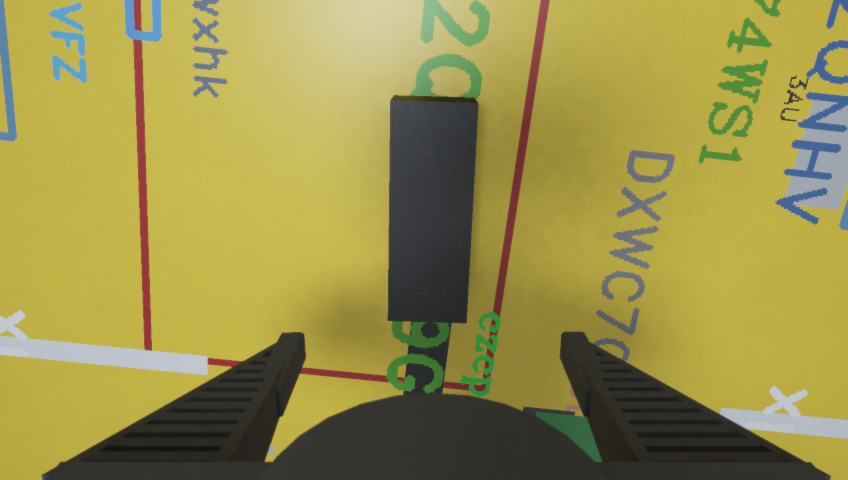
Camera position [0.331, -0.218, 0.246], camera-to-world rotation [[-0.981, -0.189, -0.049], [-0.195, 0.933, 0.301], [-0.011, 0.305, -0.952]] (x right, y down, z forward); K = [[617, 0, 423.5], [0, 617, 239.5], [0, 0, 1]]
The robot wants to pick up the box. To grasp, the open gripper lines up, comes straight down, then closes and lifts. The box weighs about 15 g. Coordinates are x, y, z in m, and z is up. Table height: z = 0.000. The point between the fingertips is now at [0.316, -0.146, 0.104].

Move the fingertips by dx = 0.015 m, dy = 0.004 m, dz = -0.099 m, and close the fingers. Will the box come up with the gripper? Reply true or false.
true
